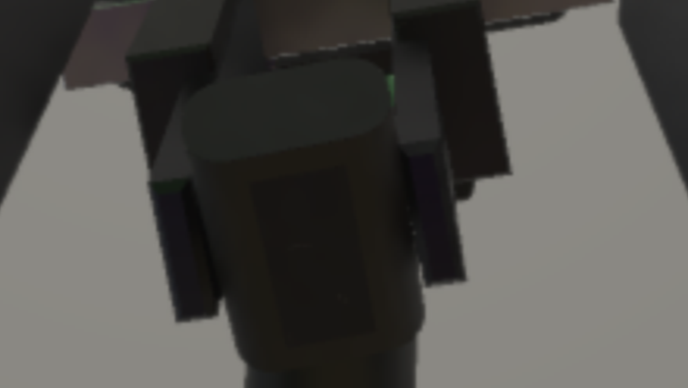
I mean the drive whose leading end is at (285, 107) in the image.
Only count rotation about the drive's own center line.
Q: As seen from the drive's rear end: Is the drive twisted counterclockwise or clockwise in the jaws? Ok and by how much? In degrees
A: Clockwise, 6°
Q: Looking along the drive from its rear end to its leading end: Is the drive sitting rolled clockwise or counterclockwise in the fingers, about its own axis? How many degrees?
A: Clockwise, 6°
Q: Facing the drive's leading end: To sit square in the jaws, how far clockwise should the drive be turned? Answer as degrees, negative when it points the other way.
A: 6
